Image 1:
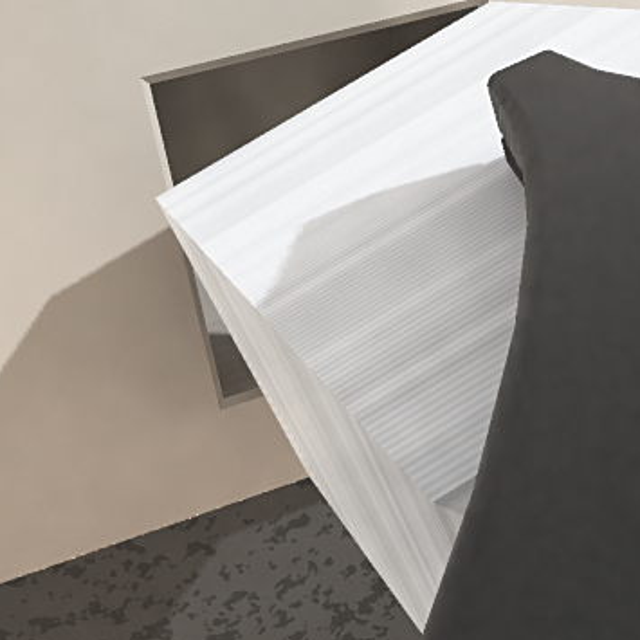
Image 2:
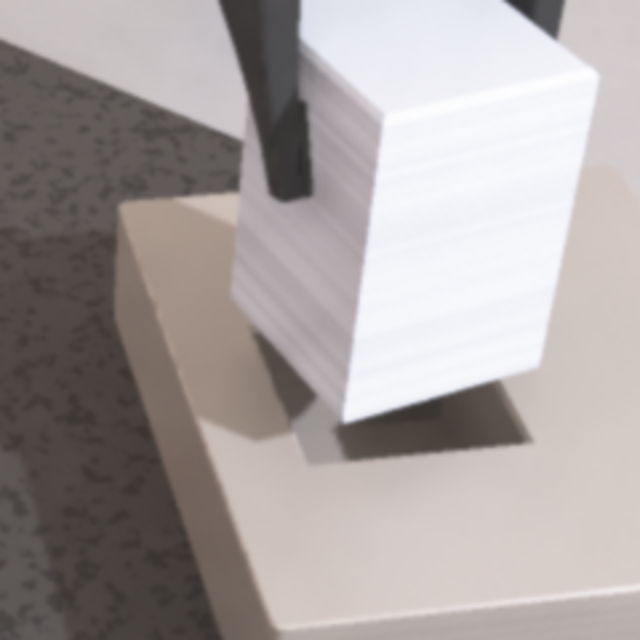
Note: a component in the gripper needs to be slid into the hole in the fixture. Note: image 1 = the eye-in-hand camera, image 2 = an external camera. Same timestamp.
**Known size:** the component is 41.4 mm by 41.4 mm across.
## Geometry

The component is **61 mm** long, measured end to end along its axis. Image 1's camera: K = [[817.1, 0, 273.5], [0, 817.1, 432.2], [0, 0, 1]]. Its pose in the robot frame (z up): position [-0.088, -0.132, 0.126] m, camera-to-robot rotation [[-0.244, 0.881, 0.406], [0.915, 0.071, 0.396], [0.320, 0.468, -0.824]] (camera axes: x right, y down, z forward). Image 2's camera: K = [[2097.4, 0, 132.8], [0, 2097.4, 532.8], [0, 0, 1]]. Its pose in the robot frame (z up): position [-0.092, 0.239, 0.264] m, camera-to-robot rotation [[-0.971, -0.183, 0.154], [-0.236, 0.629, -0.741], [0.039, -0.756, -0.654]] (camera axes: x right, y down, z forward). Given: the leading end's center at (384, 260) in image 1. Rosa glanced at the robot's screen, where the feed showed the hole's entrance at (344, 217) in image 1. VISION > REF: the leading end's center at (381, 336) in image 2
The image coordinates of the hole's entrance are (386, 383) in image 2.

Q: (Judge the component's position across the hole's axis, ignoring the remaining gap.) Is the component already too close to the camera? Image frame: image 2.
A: Yes

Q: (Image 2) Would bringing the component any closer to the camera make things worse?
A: Yes

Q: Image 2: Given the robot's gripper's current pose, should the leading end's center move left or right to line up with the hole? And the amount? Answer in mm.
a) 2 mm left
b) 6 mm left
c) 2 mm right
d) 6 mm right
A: c

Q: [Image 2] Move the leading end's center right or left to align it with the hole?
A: right

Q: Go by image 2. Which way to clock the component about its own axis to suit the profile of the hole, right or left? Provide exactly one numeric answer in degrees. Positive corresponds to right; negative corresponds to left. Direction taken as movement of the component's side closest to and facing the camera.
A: -15

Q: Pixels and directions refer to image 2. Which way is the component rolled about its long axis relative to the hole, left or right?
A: right

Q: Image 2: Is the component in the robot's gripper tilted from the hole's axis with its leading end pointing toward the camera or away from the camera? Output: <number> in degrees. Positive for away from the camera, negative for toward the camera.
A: 0
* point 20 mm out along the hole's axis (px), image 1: (415, 263)
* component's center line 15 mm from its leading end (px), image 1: (446, 301)
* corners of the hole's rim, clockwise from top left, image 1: (151, 85), (481, 5), (490, 316), (225, 401)
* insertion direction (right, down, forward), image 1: [-0.32, -0.47, 0.82]
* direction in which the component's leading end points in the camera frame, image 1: [-0.33, -0.47, 0.82]
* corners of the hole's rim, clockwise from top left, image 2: (253, 329), (457, 311), (528, 440), (309, 462)
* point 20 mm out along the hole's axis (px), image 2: (399, 295)
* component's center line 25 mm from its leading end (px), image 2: (397, 222)
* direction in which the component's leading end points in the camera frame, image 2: [-0.04, 0.75, 0.66]
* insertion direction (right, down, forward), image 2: [-0.04, 0.76, 0.65]
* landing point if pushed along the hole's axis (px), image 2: (374, 384)
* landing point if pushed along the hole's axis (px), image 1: (347, 235)
